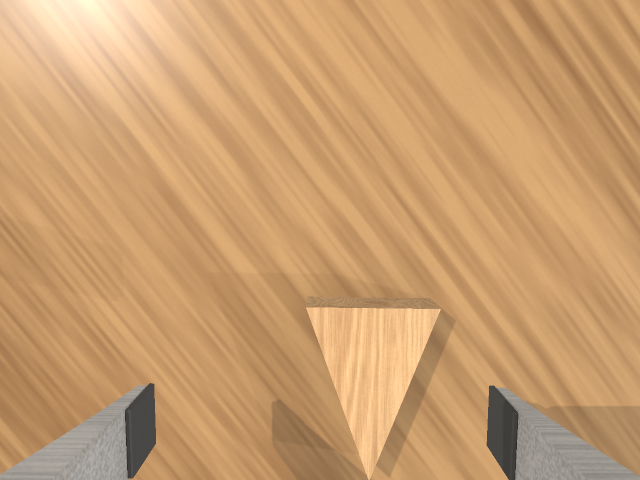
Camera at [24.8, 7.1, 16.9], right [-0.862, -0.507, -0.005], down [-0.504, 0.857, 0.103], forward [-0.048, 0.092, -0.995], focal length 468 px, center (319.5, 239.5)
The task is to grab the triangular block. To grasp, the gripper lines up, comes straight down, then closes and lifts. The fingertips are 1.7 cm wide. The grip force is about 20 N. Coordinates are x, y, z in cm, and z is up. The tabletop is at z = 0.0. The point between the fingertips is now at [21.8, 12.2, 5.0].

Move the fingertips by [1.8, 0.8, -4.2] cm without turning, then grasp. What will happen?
A finger hits the triangular block on the way in.

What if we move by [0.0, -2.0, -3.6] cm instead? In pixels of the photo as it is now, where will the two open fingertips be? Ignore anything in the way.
[220, 315] and [481, 316]

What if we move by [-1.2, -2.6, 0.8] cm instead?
[238, 364] and [598, 366]
